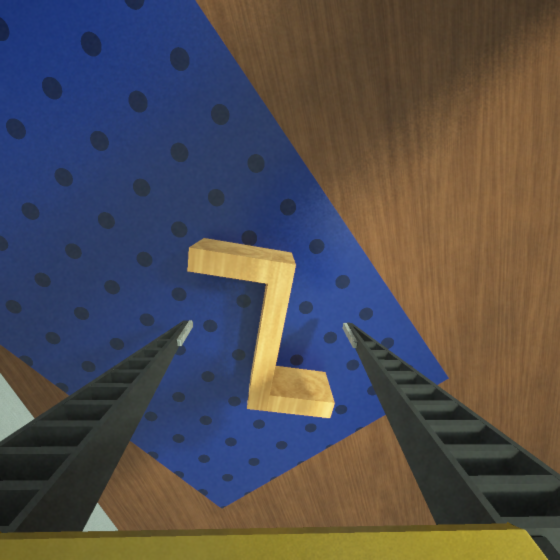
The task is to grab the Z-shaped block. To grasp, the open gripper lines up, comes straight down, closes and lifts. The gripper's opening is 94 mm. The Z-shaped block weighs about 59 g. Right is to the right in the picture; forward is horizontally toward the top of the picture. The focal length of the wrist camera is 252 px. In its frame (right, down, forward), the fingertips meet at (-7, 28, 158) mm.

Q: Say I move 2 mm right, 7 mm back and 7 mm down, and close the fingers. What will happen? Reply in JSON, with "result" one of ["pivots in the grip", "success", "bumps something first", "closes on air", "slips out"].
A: {"result": "success"}

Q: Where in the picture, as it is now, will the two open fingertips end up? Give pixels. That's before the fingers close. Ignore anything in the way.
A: (201, 327) and (342, 329)

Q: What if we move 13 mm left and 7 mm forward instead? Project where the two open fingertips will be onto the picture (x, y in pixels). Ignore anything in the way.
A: (170, 313) and (323, 315)

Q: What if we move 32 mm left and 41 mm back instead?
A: (151, 379) and (290, 379)
